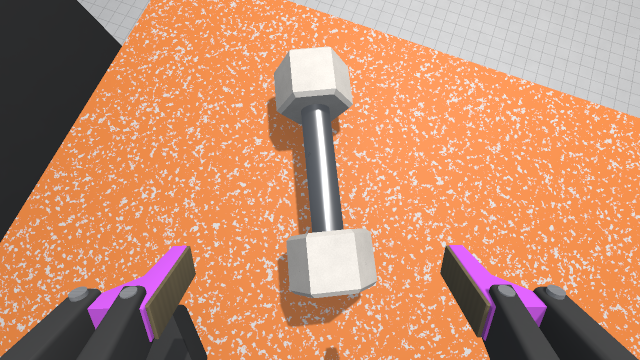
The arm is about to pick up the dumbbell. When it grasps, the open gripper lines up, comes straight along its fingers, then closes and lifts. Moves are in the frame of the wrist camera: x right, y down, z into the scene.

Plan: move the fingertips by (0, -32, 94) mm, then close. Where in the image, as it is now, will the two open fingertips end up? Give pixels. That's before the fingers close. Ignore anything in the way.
(249, 179) and (387, 179)

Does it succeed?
No

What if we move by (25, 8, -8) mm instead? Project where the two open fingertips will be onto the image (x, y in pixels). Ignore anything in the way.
(250, 287) and (517, 286)

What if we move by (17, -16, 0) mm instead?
(236, 221) and (485, 220)

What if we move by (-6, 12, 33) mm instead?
(210, 265) and (404, 264)

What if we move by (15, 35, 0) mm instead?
(231, 346) and (479, 345)

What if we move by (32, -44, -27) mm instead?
(259, 141) and (583, 141)

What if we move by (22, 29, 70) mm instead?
(275, 275) and (430, 274)
